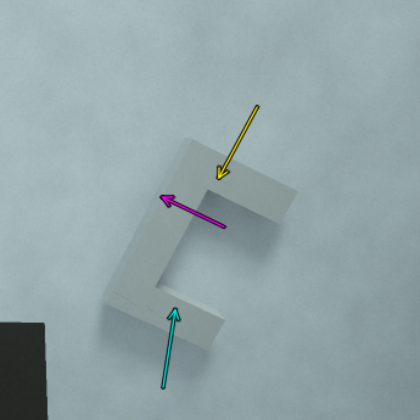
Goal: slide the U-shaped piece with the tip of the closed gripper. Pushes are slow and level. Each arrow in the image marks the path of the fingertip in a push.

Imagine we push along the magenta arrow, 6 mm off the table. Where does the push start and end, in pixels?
From (224, 227) to (162, 197)

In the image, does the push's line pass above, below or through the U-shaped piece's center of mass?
Above it

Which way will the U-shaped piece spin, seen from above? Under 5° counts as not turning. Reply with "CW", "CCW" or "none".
CCW
